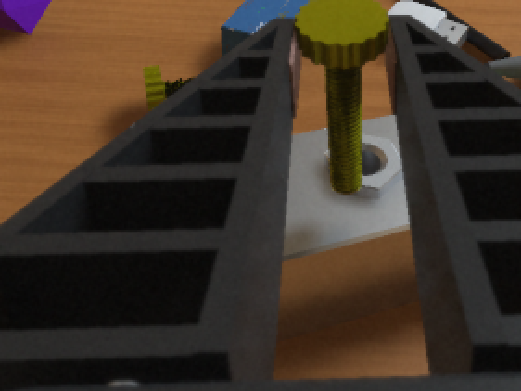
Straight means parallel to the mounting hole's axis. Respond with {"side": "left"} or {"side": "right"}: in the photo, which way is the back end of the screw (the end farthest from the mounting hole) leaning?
{"side": "left"}
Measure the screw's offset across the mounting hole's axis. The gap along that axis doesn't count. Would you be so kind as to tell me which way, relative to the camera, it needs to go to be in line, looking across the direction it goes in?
Away from the camera
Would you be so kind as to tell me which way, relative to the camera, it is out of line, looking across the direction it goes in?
Toward the camera
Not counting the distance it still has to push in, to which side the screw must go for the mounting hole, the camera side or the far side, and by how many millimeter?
To the far side, 16.1 mm.
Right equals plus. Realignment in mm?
4.3 mm
